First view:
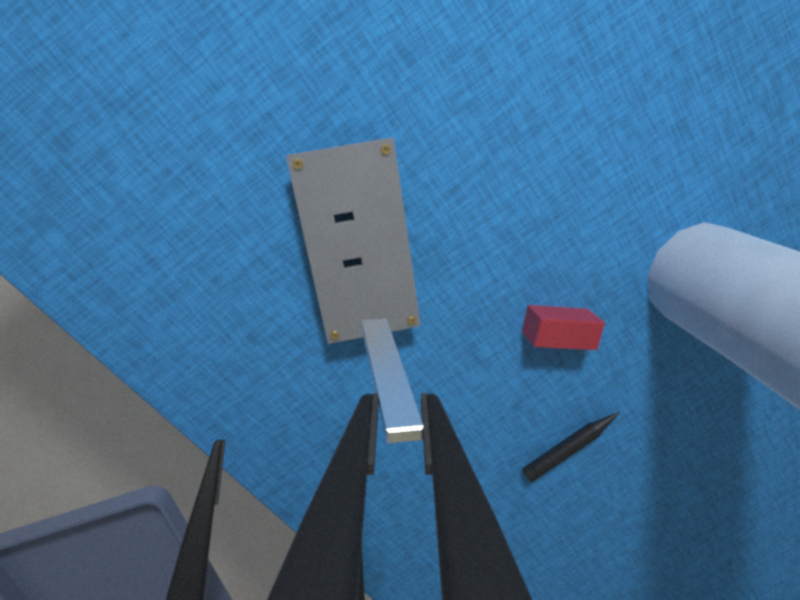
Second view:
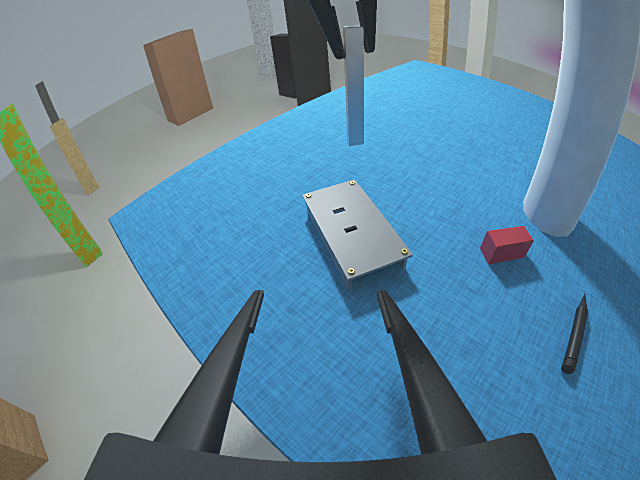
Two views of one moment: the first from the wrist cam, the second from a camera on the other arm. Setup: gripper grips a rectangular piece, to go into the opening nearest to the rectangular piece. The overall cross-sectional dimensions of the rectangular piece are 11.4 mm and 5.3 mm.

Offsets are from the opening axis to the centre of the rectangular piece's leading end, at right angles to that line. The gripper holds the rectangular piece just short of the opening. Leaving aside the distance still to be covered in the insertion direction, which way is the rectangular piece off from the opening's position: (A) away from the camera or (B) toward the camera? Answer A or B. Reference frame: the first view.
A
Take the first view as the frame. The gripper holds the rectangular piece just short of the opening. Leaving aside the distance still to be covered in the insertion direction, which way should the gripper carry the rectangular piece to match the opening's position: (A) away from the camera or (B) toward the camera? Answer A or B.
B
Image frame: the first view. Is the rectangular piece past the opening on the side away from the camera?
Yes
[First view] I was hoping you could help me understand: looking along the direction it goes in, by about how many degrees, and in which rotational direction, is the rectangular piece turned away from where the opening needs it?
8° clockwise
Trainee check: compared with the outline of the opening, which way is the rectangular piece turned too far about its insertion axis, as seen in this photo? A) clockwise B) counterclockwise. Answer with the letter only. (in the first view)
A
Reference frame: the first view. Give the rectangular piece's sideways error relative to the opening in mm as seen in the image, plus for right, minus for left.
+4.6 mm
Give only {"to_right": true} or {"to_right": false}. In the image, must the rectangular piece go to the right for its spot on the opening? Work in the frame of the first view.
{"to_right": false}
